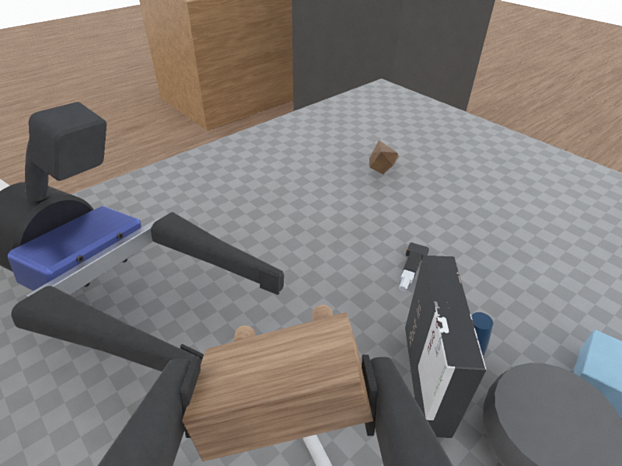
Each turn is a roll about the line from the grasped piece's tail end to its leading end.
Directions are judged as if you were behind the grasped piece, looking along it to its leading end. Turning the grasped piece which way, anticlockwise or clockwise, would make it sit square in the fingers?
clockwise
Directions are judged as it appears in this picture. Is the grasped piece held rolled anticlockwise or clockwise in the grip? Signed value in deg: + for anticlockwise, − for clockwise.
16
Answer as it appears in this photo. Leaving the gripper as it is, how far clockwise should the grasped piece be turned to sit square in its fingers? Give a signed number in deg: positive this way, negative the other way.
16
